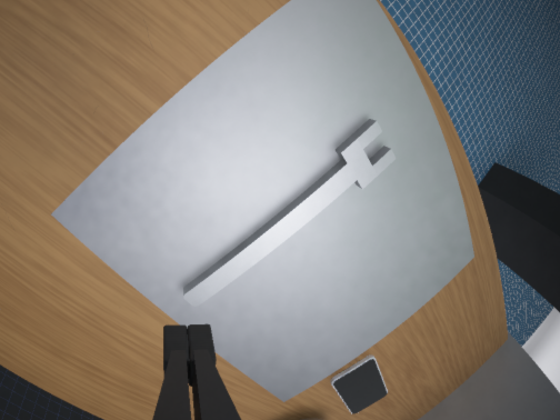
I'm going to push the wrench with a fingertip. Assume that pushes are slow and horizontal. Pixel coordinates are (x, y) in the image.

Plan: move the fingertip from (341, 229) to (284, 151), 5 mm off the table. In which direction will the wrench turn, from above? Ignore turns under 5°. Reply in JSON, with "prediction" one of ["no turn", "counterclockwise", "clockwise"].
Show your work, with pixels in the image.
In the image, it goes mostly up.
The center of mass is at (297, 214).
The push's line passes right of the center of mass.
Pushing up, right of the center of mass, turns it counterclockwise.
Answer: {"prediction": "counterclockwise"}
